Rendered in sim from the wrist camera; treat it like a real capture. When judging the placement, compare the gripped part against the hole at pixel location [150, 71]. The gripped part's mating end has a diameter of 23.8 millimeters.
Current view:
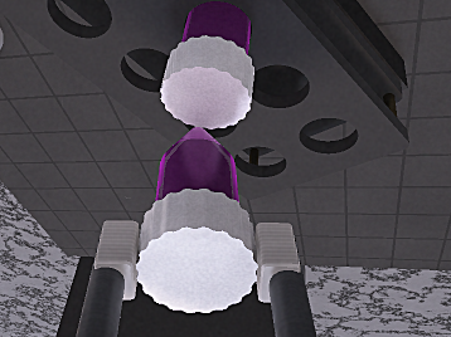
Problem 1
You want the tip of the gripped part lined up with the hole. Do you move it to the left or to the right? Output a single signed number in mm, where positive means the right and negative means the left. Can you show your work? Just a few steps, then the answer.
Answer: Tip at [197, 134], hole at [150, 71]
Gap along the axis ≈ 37.5 mm
Pushed straight in, it lands at [211, 60]
Its miss has a component of 57.1 px to the right
Scale that way ≈ 2.5 px/mm
Offset = 57.1 / 2.5 = 22.8 mm
Answer: -22.8
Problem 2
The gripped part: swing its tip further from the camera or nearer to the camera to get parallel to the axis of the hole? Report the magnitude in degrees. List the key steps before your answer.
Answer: If it were straight, the gripped part would be seen about 52° from end-on
It's seen about 32° from end-on
Its back end leans 52 - 32 = 20° nearer to the camera, so its tip points further from the camera
Answer: 20 deg nearer
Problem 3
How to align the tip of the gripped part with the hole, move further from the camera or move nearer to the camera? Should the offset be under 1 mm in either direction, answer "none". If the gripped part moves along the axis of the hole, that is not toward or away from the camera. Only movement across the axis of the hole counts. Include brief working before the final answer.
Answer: Tip at [197, 134], hole at [150, 71]
Gap along the axis ≈ 37.5 mm
Pushed straight in, it lands at [211, 60]
Its miss has a component of 24.8 px nearer to the camera
Scale that way ≈ 1.78 px/mm
Offset = 24.8 / 1.78 = 13.9 mm
Answer: further
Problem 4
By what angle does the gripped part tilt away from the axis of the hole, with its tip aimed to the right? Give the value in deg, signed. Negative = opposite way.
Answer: -4
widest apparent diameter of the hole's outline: 61 px
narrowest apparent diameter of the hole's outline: 42 px
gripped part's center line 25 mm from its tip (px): [197, 177]
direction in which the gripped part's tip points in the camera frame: [0.03, -0.53, 0.85]
